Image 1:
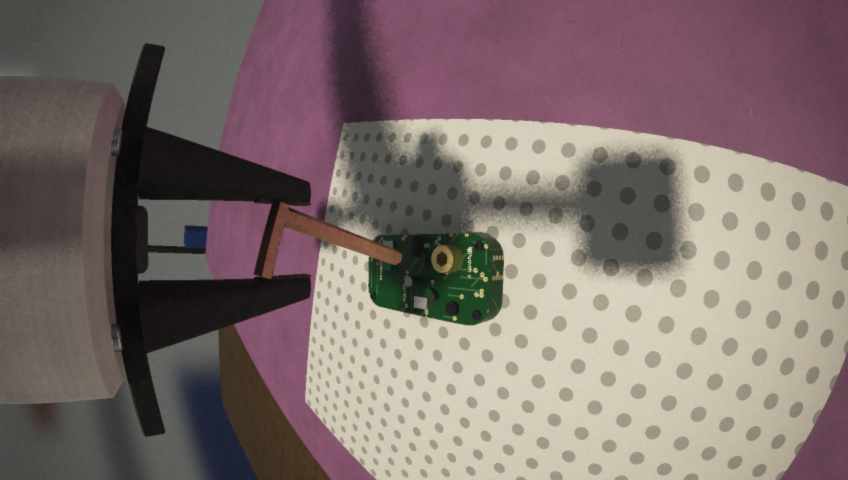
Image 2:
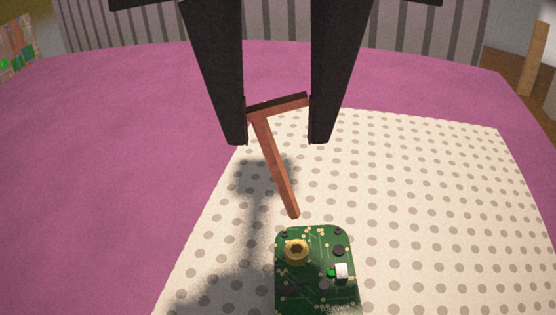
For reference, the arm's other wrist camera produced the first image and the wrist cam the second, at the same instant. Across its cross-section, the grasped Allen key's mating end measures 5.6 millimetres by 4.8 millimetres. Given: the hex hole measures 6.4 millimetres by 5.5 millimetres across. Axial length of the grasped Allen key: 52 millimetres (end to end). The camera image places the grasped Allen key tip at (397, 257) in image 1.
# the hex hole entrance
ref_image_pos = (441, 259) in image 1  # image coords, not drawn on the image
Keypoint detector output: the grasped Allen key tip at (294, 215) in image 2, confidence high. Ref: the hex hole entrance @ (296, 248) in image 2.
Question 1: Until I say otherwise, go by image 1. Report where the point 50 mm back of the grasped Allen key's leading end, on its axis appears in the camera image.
(277, 213)

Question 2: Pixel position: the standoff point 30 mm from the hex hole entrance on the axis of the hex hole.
(388, 259)

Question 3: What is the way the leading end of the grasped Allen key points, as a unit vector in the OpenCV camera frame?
[0.59, 0.27, 0.76]

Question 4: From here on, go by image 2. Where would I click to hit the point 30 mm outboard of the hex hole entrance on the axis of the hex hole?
(296, 209)

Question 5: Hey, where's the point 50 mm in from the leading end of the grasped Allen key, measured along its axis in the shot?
(255, 111)

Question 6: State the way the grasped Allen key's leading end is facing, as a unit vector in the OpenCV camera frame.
[0.29, 0.78, 0.55]

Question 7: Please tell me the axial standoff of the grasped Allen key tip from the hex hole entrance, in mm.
25.8 mm

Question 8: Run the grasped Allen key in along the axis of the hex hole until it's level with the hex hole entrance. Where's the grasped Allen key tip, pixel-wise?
(295, 248)

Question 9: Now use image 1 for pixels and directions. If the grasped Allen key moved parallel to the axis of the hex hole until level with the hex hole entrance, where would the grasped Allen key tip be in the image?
(442, 257)

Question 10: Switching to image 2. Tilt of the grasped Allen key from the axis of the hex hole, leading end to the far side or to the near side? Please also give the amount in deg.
Near side, 4°

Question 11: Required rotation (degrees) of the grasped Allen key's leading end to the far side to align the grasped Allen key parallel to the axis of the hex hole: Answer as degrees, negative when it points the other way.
4

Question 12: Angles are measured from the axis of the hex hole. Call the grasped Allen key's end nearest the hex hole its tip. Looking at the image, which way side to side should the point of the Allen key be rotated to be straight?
Left

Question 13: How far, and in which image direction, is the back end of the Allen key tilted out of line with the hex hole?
14° to the left

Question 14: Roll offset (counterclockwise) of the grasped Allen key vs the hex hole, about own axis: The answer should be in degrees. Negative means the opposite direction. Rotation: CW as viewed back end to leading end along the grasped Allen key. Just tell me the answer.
0

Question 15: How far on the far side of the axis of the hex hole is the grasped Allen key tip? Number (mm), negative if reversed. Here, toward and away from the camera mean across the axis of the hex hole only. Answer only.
0.3

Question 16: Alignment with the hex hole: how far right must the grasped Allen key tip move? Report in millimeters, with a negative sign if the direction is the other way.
0.6

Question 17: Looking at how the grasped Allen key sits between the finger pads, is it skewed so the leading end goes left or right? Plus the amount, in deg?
Right, 16°
